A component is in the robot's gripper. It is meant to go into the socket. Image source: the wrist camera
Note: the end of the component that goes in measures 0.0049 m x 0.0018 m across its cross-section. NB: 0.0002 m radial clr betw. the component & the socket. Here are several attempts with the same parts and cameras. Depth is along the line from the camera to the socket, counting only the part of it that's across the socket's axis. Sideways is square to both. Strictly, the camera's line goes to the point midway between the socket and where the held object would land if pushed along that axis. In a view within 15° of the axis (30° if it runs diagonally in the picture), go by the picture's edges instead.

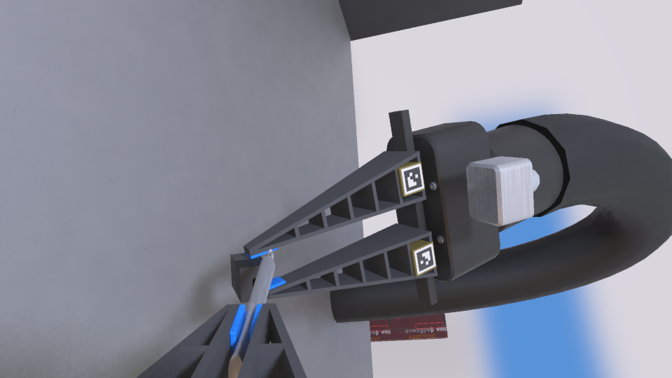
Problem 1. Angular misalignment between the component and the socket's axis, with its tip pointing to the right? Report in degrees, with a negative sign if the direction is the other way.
20
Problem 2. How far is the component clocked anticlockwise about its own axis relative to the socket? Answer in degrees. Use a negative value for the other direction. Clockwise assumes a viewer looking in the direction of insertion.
0
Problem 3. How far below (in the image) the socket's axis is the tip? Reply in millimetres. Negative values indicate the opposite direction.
-18.5
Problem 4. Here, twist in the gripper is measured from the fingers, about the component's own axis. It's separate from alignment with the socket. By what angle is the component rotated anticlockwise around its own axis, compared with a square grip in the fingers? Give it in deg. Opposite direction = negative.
0

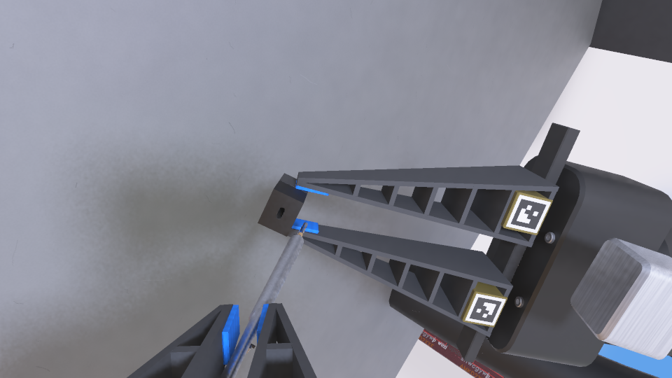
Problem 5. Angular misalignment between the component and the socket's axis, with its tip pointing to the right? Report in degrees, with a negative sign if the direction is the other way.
4
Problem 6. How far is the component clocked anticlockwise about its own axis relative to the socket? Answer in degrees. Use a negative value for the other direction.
-4
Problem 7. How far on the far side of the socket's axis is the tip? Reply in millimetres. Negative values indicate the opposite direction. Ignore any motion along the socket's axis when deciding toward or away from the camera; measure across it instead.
0.7
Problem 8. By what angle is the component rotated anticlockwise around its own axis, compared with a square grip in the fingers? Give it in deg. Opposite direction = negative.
-29
